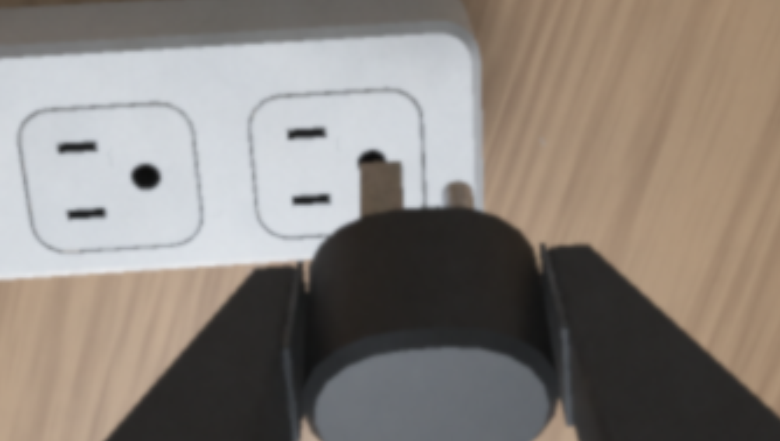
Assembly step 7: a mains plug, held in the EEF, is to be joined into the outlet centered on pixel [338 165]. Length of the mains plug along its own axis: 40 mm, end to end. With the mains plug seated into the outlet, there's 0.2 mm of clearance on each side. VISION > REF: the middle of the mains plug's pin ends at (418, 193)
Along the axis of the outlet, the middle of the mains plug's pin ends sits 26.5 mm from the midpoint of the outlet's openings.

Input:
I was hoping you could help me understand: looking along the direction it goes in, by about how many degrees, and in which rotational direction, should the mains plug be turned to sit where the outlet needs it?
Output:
2° clockwise
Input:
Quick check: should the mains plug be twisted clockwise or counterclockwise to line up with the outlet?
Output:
clockwise
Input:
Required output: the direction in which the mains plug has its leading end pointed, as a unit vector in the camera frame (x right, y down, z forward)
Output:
[-0.03, -0.57, 0.82]
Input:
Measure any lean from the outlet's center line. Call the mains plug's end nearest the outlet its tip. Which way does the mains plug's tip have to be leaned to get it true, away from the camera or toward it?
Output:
Away
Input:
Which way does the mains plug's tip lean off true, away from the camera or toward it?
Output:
Toward
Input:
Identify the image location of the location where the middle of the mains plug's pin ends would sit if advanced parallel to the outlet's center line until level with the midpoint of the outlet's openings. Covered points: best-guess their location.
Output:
(407, 123)
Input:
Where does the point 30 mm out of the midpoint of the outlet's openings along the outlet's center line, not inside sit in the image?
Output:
(339, 250)
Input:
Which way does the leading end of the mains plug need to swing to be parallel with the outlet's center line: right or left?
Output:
Left
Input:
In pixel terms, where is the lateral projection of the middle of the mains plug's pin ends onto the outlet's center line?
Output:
(339, 239)
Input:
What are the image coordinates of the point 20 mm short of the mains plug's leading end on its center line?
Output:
(424, 293)
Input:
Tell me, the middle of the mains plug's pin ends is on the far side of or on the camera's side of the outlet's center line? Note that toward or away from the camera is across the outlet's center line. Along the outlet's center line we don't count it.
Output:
Camera's side
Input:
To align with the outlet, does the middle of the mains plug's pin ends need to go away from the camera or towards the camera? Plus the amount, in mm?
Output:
6.8 mm away
